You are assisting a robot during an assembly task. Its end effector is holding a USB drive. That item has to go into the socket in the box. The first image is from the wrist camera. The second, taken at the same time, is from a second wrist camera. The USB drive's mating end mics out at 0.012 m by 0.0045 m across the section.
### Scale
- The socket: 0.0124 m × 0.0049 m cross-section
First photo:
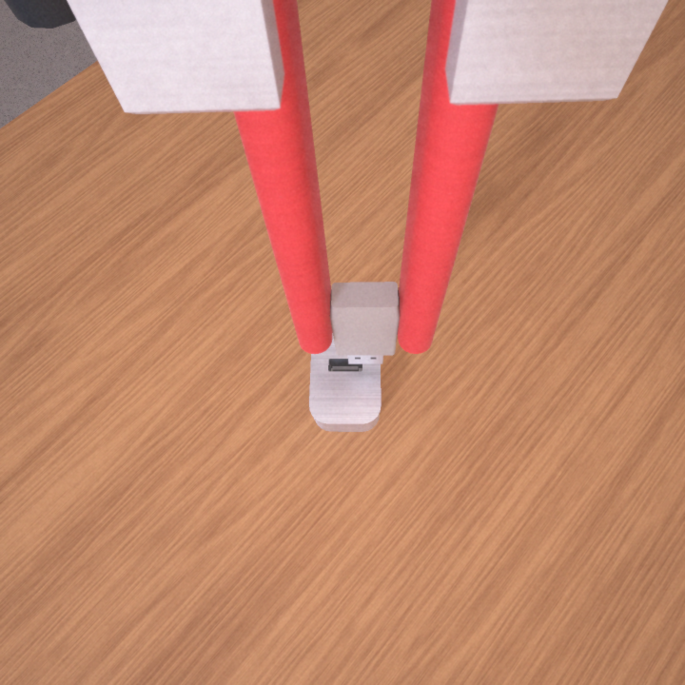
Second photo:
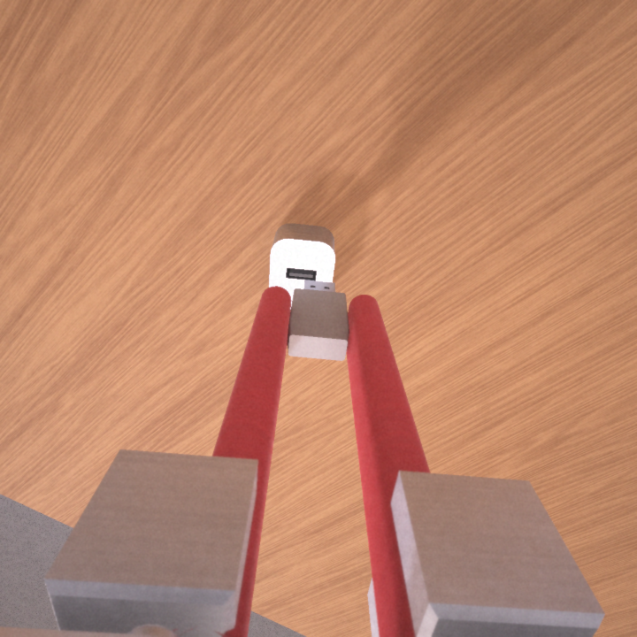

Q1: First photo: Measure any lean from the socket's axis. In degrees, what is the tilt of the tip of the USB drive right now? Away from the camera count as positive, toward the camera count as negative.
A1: -4°
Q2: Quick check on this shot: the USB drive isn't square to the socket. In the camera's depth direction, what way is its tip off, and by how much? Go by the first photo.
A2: Toward the camera, 4°
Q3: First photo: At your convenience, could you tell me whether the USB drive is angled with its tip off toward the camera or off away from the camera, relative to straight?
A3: Toward
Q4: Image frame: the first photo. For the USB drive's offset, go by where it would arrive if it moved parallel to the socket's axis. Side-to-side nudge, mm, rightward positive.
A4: -7.5 mm
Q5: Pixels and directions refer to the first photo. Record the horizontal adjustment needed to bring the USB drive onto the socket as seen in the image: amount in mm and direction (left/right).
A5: 7.5 mm left
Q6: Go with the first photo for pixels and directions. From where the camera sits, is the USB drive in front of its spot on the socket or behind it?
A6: in front
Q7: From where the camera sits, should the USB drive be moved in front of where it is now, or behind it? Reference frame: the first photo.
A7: behind
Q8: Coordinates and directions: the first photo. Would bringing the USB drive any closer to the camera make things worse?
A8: Yes
